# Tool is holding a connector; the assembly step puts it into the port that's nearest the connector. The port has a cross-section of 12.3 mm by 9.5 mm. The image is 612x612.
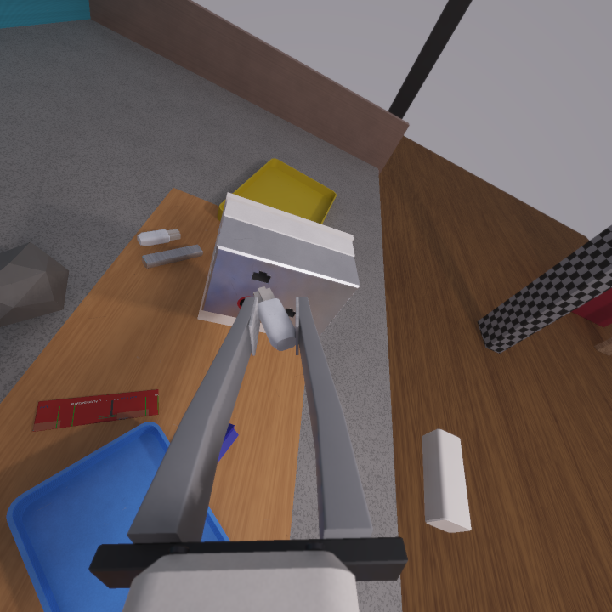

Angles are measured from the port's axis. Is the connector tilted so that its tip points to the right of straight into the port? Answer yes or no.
no
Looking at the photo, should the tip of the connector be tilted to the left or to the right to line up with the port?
To the right.
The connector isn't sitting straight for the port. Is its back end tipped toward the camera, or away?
Toward
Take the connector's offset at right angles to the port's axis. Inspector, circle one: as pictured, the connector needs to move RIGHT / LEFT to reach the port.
Left
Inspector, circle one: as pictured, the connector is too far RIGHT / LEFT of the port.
Right
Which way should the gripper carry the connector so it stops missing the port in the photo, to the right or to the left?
It should carry it to the left.
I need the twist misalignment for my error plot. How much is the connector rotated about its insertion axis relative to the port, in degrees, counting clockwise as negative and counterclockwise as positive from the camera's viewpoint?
22°
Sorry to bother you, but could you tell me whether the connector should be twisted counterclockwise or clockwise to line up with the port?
Clockwise
